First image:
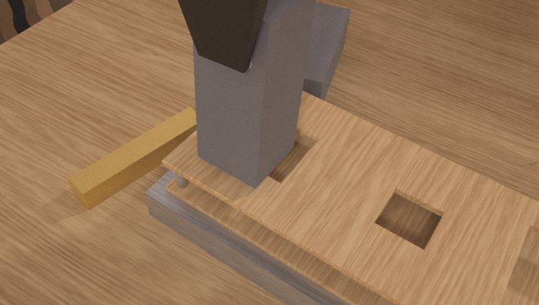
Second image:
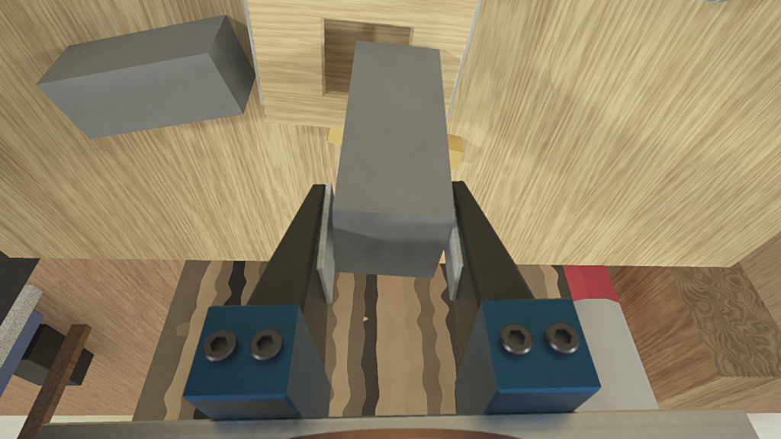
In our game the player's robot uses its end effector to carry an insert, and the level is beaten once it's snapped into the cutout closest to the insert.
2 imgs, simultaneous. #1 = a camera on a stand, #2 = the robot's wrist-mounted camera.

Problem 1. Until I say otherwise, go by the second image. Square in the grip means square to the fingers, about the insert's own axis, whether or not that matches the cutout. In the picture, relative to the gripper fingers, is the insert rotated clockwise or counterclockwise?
It's rotated clockwise.
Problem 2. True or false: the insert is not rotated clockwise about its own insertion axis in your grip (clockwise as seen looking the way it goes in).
False
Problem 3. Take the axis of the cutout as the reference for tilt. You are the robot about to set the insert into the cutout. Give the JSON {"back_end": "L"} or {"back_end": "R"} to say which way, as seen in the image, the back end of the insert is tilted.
{"back_end": "L"}
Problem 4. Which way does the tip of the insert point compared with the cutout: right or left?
Right
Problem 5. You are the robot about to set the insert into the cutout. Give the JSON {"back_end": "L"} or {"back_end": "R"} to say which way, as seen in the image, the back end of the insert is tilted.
{"back_end": "L"}
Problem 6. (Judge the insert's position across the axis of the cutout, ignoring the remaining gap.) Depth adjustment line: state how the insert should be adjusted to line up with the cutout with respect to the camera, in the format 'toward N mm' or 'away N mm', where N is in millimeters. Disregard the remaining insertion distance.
toward 6.0 mm
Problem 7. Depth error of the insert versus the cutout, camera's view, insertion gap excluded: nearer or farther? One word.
farther
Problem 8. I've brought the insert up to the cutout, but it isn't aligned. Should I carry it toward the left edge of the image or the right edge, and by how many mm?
The left edge, 11.2 mm
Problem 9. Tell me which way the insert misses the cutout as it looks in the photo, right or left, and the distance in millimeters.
Right, 11.2 millimeters
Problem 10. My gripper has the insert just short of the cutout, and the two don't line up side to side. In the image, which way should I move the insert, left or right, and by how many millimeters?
Left, 11.2 mm
